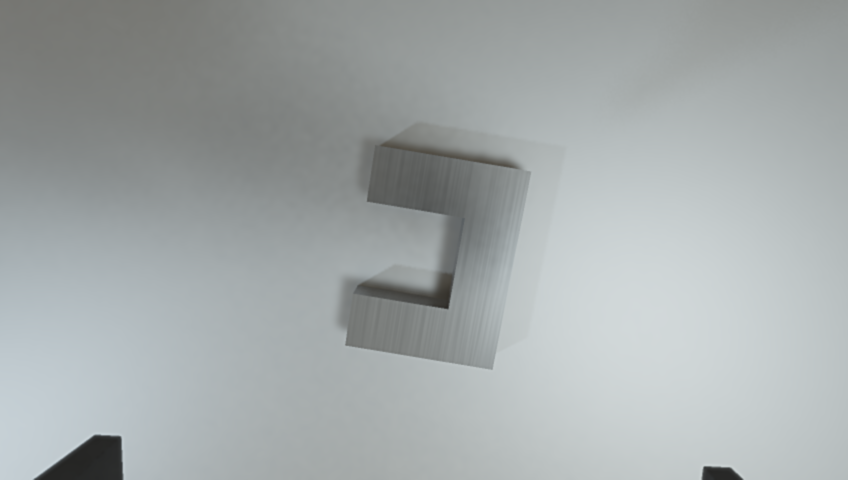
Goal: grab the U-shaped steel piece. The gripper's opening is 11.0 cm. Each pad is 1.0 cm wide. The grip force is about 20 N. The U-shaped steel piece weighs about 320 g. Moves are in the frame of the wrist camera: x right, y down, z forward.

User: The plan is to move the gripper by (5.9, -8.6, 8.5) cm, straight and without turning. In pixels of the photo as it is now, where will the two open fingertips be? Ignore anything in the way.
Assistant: (426, 113) and (746, 127)

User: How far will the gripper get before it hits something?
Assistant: All the way

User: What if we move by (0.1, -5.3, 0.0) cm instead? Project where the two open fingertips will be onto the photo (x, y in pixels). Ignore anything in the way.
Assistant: (128, 185) and (705, 212)
